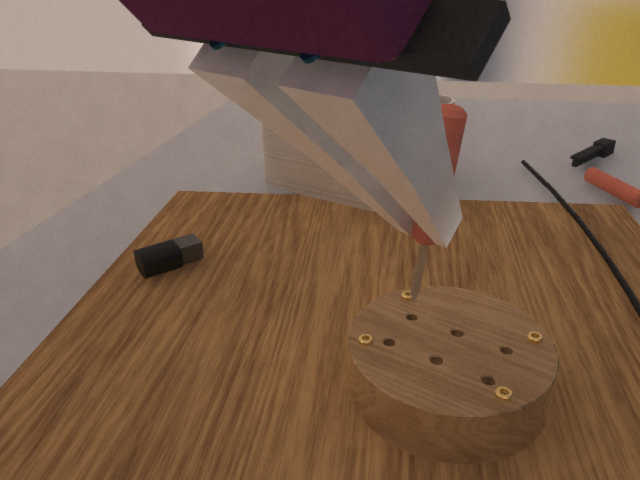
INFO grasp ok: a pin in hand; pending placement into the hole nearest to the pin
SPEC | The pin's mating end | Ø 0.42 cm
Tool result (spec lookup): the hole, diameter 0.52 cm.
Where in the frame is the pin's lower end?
[412, 302]
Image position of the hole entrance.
[412, 316]
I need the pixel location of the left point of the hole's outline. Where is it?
[406, 315]
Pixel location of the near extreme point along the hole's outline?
[411, 319]
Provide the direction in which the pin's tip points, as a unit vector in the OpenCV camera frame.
[-0.07, 0.86, 0.51]
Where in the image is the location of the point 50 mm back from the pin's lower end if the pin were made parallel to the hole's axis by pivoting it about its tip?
[419, 201]
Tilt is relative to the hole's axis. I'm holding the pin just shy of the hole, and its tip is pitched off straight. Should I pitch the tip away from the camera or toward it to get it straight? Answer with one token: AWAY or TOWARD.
TOWARD
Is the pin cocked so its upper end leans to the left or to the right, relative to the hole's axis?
right
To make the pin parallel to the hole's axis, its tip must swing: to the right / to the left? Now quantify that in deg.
right, 6 degrees
